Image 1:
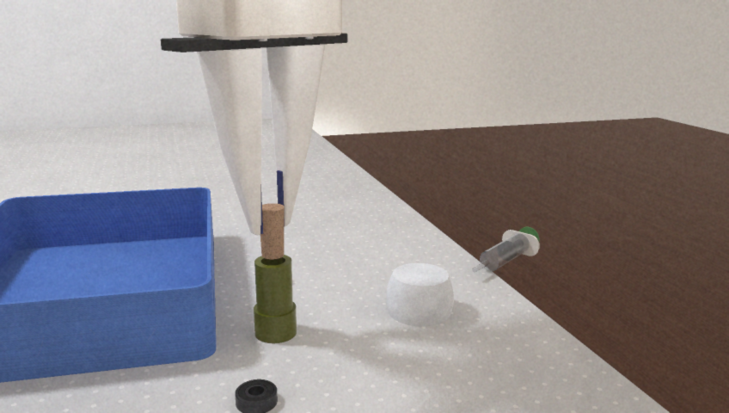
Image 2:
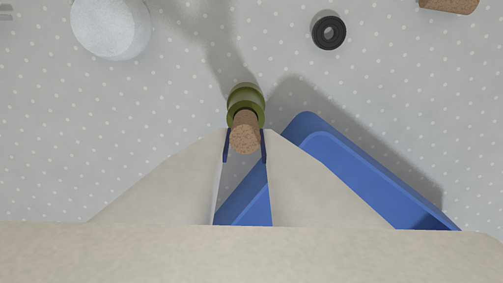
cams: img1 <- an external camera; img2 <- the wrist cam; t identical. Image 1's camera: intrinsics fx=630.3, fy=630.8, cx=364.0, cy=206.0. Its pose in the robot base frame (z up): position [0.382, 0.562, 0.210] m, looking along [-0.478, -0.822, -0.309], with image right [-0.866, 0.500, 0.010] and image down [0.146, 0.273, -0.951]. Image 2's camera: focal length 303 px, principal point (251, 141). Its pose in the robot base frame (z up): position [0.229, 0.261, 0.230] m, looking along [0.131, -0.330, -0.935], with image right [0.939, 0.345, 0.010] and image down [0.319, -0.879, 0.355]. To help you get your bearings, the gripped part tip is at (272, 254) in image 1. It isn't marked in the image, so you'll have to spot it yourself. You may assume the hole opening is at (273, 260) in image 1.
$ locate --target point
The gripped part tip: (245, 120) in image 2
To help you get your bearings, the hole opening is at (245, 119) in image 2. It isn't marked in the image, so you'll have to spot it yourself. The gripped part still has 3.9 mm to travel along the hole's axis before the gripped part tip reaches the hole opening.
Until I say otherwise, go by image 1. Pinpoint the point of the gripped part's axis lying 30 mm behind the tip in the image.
(271, 210)
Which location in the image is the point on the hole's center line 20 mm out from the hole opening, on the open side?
(272, 231)
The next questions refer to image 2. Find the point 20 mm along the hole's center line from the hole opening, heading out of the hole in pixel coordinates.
(245, 129)
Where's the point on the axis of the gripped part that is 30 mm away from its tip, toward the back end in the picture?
(245, 138)
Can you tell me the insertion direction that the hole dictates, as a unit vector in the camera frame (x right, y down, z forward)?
[-0.01, -0.35, 0.93]
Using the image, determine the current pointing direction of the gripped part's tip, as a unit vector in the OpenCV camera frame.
[-0.01, -0.35, 0.93]
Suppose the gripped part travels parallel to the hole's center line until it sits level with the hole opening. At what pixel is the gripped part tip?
(245, 119)
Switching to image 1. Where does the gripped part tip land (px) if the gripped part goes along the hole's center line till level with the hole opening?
(273, 260)
